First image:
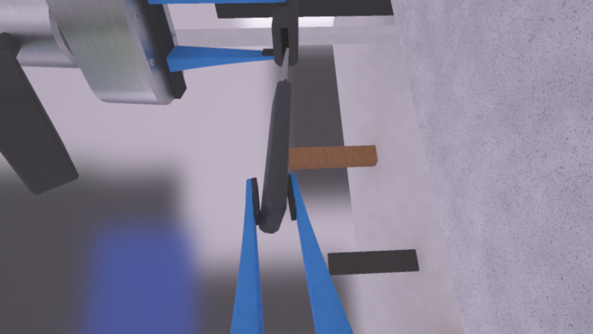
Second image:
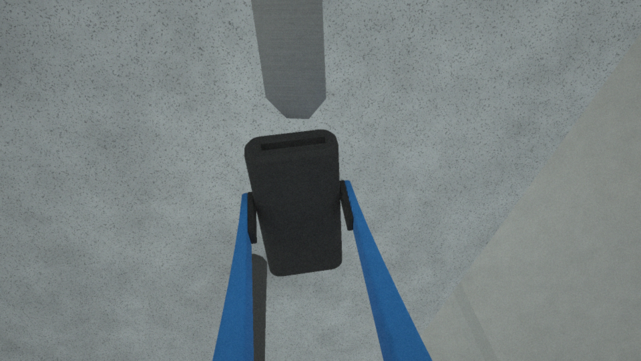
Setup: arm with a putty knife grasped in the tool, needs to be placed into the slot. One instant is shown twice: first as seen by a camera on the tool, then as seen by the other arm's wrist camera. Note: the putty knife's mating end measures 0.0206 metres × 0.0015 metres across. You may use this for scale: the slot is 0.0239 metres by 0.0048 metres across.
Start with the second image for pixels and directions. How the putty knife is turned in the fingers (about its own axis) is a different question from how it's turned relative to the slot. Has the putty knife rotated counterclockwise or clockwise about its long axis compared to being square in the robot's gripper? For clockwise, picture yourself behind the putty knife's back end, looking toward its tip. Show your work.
Across its tip, its midline runs from (286, 117) to (309, 118)
Square in the fingers, that would run from (286, 119) to (309, 116)
So it's rolled about 15° clockwise
=> Clockwise
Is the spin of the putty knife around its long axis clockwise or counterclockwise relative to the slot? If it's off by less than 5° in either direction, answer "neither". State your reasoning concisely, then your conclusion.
Across its tip, its midline runs from (286, 117) to (309, 118)
Matched to the slot, that would run from (286, 119) to (309, 116)
So it's rolled about 16° clockwise
=> Clockwise
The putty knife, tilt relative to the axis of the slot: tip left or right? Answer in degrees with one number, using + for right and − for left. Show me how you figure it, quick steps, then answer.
Tip at (297, 118)
30 mm back along its center line: (289, 30)
If it were straight, that would be at (288, 30)
The difference has a component of 1.0 px right
At about 3.32 px/mm, that's 1.0 / 3.32 = 0.3 mm
Its back end leans asin(0.3 / 30) = 1° that way, so its tip points left
=> -1
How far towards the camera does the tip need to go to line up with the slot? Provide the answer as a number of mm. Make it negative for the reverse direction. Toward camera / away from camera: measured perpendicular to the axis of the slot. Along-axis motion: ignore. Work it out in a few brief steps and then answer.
The second image: tip at (297, 118), slot at (293, 142)
The first image: tip at (284, 56), slot at (285, 45)
Let g be the gap along the axis, d the offset away from the second image's camera, and s the offset to the right in the second image
s ≈ 2.6 mm
In the second image it looks 8.1 mm out along the axis: 0.84 g + 0.54 d - 0.01 s = 8.1
In the first image it looks 0.3 mm across the axis (right is positive): 0.99 d + 0.1 s = 0.3
Solving: g = 9.6 mm, d = 0.0 mm
=> 0.0
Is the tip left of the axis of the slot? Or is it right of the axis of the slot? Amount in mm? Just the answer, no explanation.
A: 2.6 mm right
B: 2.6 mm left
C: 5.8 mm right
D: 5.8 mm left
A
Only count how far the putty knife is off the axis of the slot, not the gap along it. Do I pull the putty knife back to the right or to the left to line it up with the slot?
left
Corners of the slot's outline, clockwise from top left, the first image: (280, 28), (287, 28), (289, 62), (282, 62)
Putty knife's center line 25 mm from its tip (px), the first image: (283, 76)
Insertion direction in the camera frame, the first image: [0.01, -0.70, 0.71]
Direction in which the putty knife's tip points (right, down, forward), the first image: [0.02, -0.71, 0.70]
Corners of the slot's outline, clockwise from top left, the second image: (260, 142), (324, 134), (326, 141), (260, 149)
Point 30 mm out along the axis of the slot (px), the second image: (283, 62)
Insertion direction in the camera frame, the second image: [0.06, 0.78, 0.62]
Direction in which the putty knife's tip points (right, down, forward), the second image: [0.05, 0.78, 0.63]
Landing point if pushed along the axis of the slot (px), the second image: (300, 141)
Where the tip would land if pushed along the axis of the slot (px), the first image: (285, 49)
